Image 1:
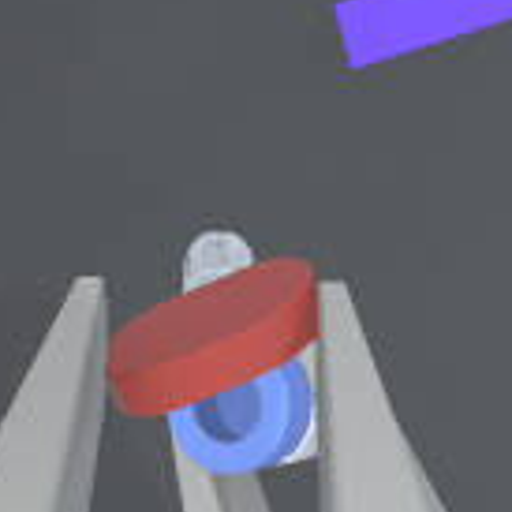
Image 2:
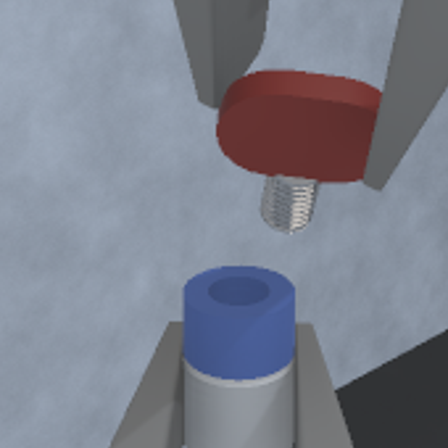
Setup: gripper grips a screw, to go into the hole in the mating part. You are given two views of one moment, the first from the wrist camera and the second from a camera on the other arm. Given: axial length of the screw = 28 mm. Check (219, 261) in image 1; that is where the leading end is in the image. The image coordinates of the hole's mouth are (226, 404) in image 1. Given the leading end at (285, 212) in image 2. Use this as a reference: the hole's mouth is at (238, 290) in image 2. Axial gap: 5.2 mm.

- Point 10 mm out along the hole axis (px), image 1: (195, 407)
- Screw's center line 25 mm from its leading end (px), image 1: (212, 358)
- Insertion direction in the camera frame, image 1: [0.37, 0.26, 0.89]
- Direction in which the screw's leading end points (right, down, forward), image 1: [0.04, -0.15, 0.99]
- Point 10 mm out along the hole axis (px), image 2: (238, 222)
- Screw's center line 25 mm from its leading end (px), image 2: (313, 99)
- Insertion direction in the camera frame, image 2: [0.00, 0.97, 0.24]
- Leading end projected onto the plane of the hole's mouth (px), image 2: (285, 244)
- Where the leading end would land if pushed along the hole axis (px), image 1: (235, 263)
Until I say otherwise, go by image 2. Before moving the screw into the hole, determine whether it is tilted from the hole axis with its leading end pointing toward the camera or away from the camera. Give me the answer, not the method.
Away
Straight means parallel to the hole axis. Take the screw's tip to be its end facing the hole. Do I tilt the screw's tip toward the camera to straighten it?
Yes.
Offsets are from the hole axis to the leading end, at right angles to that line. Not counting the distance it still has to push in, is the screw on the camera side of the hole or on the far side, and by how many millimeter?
On the far side, 14.5 mm.
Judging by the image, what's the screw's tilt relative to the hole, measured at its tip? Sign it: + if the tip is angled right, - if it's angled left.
-7°
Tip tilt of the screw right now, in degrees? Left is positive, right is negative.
+7°
